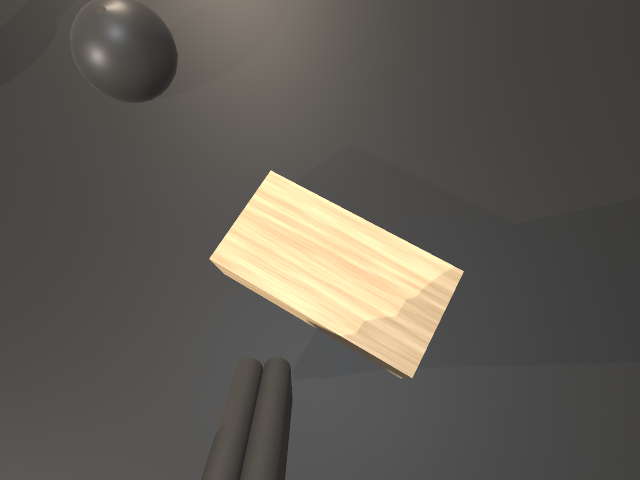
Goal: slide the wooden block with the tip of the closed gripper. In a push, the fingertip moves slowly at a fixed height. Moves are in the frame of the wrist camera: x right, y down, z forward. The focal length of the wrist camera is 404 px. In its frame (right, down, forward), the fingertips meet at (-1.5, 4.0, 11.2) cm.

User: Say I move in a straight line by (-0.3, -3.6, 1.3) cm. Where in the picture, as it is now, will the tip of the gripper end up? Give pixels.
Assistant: (259, 252)

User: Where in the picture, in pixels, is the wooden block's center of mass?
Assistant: (334, 272)

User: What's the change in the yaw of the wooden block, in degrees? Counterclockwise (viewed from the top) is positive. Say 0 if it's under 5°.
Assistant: -26

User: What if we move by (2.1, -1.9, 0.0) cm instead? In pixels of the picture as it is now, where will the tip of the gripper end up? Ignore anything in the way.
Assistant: (339, 316)

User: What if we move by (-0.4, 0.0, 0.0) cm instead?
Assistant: (249, 384)

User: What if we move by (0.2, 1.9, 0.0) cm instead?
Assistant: (273, 453)

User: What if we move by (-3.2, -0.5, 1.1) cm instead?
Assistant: (165, 353)
